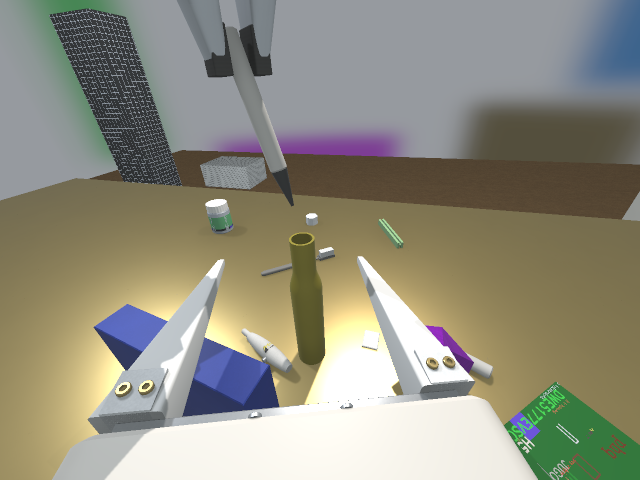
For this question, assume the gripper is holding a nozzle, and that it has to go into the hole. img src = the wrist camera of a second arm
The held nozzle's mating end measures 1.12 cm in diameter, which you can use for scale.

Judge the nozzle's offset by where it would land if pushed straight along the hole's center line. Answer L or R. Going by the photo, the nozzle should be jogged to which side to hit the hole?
R
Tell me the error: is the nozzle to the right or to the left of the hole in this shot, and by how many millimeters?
To the left, 4 millimeters
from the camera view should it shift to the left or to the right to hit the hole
to the right
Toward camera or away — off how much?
10 mm away from the camera.
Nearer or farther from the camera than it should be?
farther
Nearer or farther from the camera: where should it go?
nearer
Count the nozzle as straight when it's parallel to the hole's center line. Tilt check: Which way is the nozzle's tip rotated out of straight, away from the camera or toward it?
The tip is rotated 10° toward the camera.
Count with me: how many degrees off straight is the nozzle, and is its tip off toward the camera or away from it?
10 degrees, toward the camera.
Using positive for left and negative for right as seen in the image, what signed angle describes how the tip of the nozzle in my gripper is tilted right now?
-15°
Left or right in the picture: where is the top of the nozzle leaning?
Left
